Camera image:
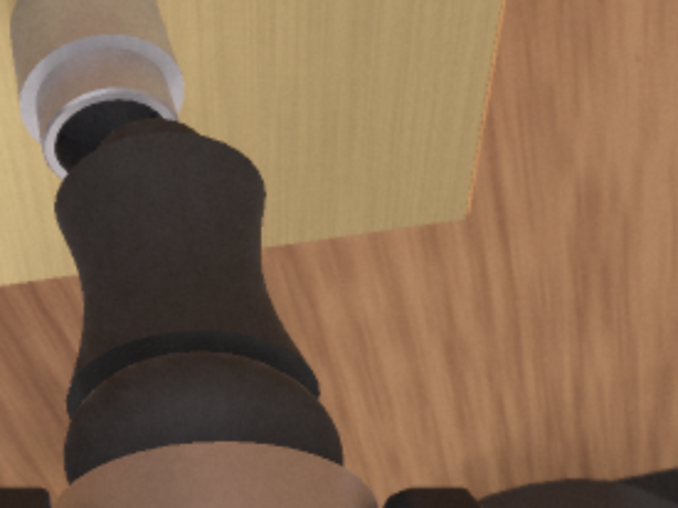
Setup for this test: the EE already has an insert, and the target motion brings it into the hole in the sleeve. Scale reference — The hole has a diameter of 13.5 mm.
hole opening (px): (111, 143)
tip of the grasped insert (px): (150, 158)
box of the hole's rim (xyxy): [56, 101, 167, 182]
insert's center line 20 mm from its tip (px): (173, 301)
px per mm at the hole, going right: 8.2
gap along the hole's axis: 0.7 cm
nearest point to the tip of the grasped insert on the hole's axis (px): (121, 185)
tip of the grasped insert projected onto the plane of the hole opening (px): (139, 116)
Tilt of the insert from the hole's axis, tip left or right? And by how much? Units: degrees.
4 degrees right
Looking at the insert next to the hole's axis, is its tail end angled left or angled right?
left
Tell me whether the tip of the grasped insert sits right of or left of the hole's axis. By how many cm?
0.4 cm right
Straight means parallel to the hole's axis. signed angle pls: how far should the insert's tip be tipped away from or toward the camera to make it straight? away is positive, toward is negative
+2°
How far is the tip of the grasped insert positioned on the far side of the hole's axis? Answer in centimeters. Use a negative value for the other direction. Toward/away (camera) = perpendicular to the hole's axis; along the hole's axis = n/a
-0.3
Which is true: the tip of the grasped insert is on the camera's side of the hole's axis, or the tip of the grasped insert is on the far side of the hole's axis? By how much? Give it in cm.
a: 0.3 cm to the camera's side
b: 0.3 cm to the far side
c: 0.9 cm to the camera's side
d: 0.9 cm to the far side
a
